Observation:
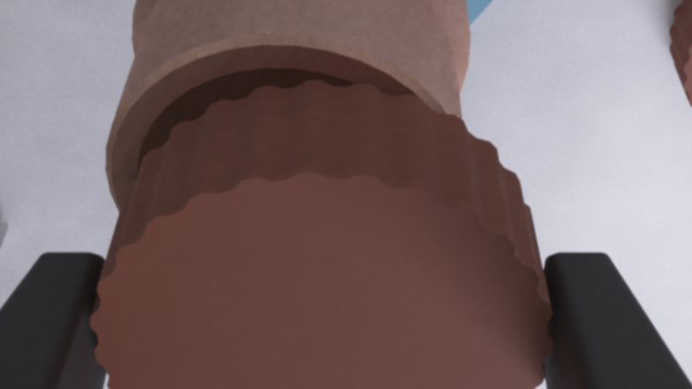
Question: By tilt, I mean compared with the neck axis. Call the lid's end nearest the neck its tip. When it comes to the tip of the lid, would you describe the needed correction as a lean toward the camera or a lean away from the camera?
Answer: Toward
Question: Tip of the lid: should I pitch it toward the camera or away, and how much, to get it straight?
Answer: Toward, 3°
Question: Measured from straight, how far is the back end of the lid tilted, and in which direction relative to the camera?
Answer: 3°, toward the camera
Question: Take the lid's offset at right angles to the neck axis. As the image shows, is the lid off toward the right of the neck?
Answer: Yes
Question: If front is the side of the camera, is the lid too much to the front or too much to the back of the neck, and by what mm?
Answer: Too much to the back, 8.2 mm.
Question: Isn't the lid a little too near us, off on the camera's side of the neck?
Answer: No
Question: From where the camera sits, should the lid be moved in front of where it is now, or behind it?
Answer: in front
